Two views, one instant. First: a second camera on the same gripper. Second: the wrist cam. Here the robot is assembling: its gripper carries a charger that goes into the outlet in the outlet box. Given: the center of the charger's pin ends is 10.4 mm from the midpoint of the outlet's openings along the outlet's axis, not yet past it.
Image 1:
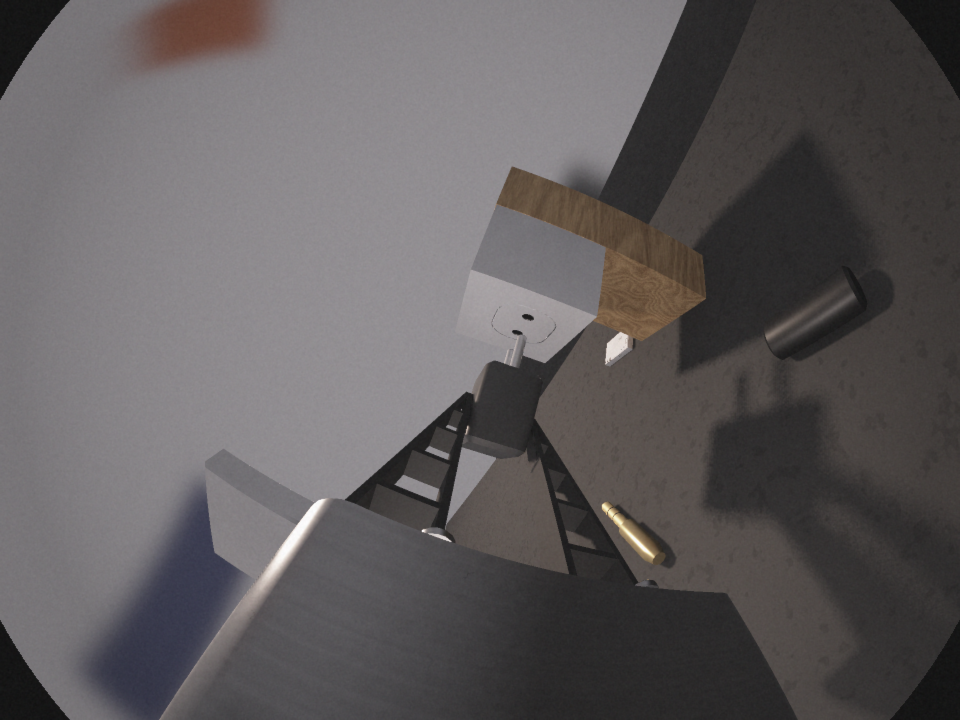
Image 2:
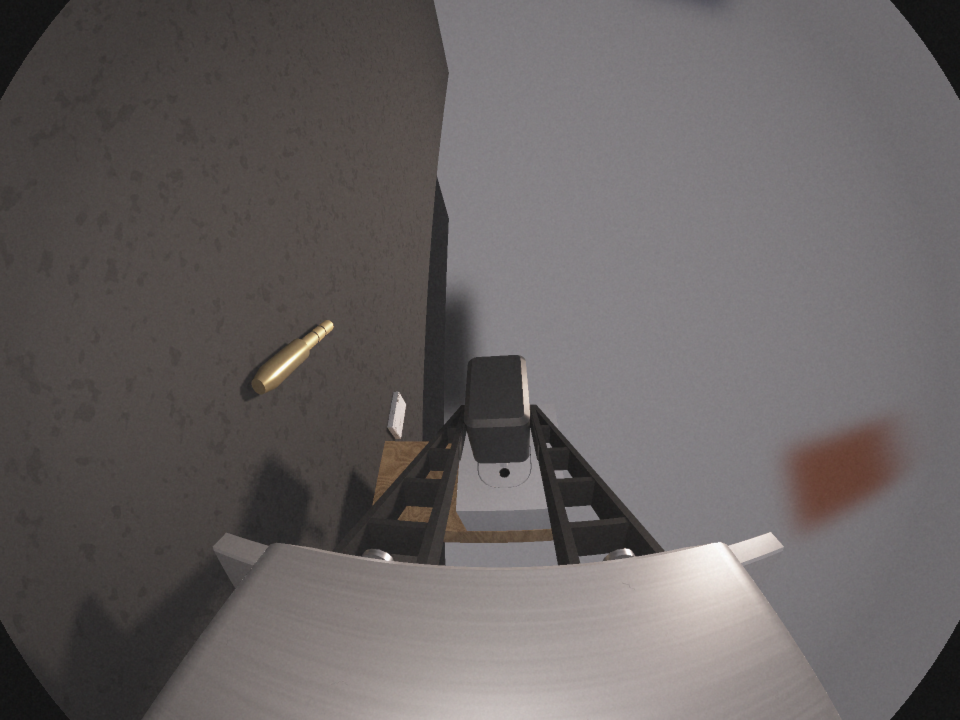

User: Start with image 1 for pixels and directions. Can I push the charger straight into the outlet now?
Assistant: Yes. It's lined up and straight, so guide it straight in.

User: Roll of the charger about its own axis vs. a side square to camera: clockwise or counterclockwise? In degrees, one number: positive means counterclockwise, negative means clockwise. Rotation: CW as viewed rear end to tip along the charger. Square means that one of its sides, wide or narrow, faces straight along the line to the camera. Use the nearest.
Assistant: -9
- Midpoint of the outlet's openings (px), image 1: (522, 325)
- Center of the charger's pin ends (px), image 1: (517, 343)
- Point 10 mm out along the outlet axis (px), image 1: (517, 343)
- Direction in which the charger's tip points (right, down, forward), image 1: [0.28, -0.90, 0.34]
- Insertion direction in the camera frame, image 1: [0.28, -0.90, 0.34]
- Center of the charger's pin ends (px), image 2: (503, 448)
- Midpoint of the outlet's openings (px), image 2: (504, 457)
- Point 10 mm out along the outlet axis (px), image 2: (503, 448)
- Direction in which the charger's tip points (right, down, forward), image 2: [0.11, 0.69, 0.72]
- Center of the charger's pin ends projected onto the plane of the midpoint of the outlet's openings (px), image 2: (504, 457)
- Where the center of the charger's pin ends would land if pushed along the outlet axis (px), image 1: (522, 325)
